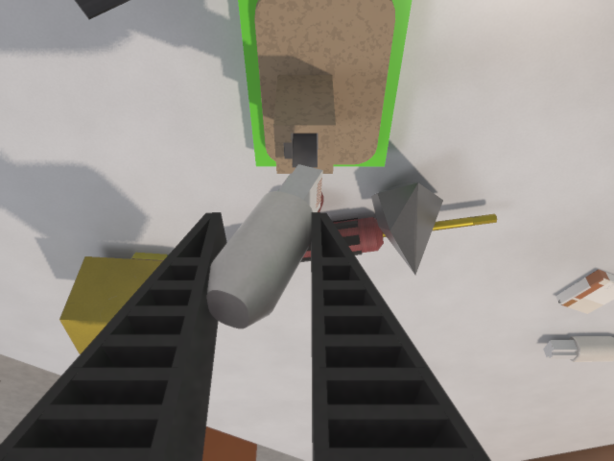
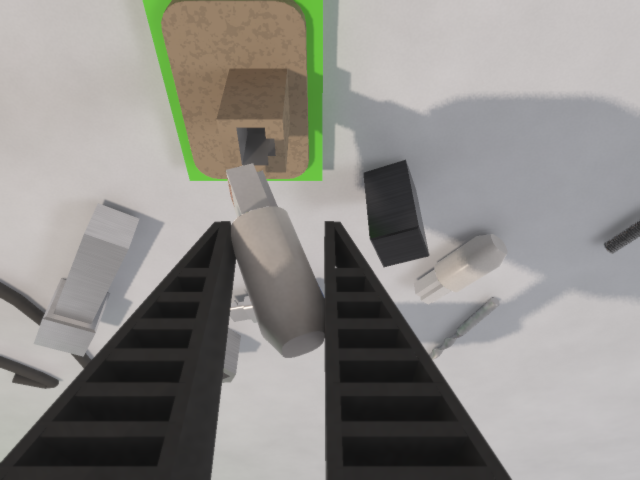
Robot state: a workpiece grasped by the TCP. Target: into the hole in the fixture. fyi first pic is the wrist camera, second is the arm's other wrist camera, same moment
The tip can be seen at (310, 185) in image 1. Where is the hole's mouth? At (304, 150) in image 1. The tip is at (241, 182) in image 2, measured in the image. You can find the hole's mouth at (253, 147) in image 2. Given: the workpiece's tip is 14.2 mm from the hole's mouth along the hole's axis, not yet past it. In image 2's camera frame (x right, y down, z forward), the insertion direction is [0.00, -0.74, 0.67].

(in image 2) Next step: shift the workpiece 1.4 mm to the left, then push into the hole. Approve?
No. That move goes the wrong way. Tilt the workpiece's rear end 22° to the left and 3° nearer to the camera, pivoting on its tip. Move the workpiece 1.4 mm to the right. Then guide it straight in.
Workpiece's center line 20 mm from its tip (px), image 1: (279, 231)
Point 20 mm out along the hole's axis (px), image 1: (304, 200)
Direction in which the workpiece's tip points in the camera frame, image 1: [0.36, -0.60, 0.72]
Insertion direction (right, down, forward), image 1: [0.00, -0.75, 0.66]
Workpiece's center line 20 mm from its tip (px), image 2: (265, 245)
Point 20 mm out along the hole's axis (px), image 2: (245, 198)
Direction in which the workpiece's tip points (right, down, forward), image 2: [-0.36, -0.78, 0.52]
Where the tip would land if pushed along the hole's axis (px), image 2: (247, 147)
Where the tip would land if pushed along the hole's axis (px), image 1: (309, 150)
